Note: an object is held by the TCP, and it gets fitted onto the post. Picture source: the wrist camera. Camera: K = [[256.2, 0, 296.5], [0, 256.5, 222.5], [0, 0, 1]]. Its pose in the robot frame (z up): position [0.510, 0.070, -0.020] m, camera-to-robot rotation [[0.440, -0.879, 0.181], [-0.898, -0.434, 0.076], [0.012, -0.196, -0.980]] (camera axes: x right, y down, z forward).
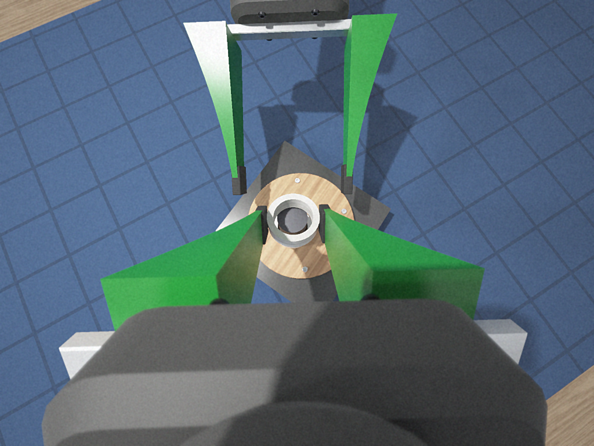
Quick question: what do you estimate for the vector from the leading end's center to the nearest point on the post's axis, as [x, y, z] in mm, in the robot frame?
[4.8, 3.1, 0.0]

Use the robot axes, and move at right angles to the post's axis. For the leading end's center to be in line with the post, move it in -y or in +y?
+y

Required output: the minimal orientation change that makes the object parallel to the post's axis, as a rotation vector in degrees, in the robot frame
[6, -12, 0]

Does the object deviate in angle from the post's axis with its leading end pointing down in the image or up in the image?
down

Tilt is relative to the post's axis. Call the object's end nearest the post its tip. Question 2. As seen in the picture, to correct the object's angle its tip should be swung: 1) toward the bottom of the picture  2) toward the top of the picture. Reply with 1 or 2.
2

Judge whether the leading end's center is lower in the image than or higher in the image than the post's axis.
lower

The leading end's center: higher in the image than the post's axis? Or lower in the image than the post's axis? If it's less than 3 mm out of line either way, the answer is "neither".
lower

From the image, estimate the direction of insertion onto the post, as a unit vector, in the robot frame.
[0.00, 0.00, -1.00]

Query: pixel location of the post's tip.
(292, 217)

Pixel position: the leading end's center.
(293, 223)

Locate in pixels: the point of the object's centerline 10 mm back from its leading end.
(293, 217)

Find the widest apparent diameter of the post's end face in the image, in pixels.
31

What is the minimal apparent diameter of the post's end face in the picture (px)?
30

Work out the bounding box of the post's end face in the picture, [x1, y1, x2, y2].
[276, 202, 307, 232]

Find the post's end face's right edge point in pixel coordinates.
(307, 217)

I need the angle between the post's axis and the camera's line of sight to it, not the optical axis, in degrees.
13

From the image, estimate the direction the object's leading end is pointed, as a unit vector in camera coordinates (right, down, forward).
[-0.02, 0.42, 0.91]

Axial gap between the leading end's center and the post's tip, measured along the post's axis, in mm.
Can't tell exactly when looking along the axis: probably 0 to 9 mm. A look from the side would settle it.

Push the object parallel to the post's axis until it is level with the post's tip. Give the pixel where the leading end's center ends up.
(293, 225)

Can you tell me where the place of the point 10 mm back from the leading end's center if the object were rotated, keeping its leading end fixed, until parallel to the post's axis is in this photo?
(293, 220)
